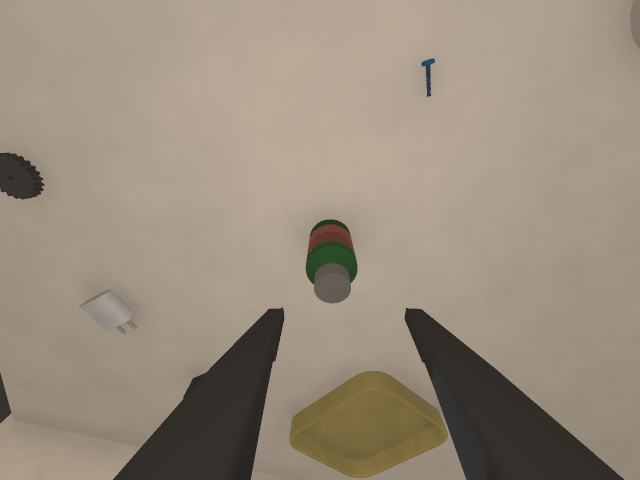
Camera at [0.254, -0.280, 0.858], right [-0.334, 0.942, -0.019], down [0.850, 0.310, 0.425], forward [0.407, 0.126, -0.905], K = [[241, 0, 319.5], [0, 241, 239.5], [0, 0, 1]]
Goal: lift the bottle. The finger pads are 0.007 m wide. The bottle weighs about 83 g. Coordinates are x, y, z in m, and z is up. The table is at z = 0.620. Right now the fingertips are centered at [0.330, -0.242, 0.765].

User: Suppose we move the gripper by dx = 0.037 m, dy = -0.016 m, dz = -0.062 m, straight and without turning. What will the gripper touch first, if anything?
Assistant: The bottle

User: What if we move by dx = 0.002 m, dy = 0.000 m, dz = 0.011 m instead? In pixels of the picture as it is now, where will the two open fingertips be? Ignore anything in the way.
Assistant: [278, 333] and [410, 334]

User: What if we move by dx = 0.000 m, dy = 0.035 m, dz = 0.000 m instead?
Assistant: [348, 331] and [466, 331]
